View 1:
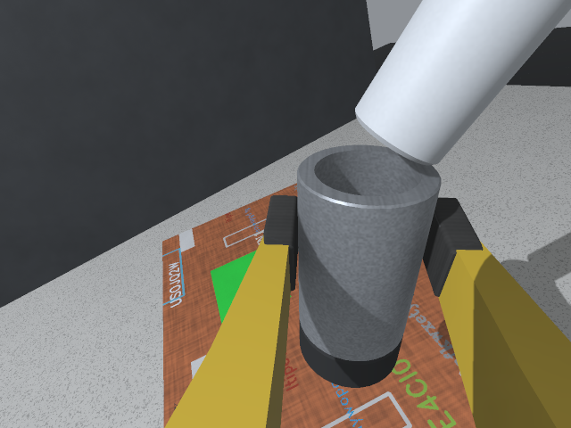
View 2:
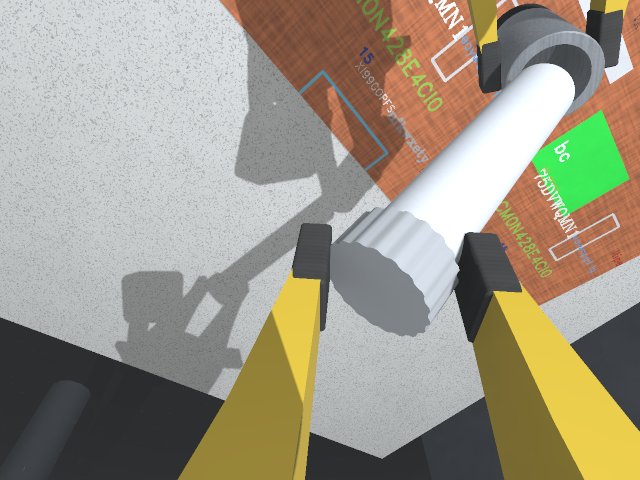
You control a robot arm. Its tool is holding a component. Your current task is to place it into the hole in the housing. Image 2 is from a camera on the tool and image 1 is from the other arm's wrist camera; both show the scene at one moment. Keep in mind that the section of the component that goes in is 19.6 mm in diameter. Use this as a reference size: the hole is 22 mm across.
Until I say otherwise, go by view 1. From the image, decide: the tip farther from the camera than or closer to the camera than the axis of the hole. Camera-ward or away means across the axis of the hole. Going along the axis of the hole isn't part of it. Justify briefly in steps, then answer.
View 1: tip at [393, 138], hole at [366, 170]
View 2: tip at [540, 93], hole at [553, 80]
Let g be the gap along the axis, d the offset away from view 1's camera, and s the offset to the right in view 1
s ≈ 4.6 mm
In view 1 it looks 6.7 mm out along the axis: 0.9 g + 0.43 d - 0.01 s = 6.7
In view 2 it looks -4.7 mm across the axis (right is positive): -0.71 d - 0.7 s = -4.7
Solving: g = 6.5 mm, d = 2.1 mm
Final answer: farther
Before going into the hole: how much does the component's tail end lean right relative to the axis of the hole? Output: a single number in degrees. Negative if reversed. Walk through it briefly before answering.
Tip at [393, 138]
20 mm back along its center line: [466, 38]
If it were straight, that would be at [411, 24]
The difference has a component of 59.6 px right
At about 6.37 px/mm, that's 59.6 / 6.37 = 9.4 mm
Its tail end leans asin(9.4 / 20) = 28° that way, so its tip points left
Final answer: 28
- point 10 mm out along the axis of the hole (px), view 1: [371, 123]
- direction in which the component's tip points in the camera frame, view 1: [-0.45, 0.72, 0.53]
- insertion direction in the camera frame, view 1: [0.03, 0.84, 0.55]
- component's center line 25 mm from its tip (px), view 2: [512, 126]
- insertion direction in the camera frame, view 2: [0.21, -0.63, 0.75]
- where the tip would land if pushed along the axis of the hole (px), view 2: [536, 87]
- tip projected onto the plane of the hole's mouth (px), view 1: [389, 167]
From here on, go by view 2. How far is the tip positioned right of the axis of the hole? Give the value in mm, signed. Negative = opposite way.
-4.3
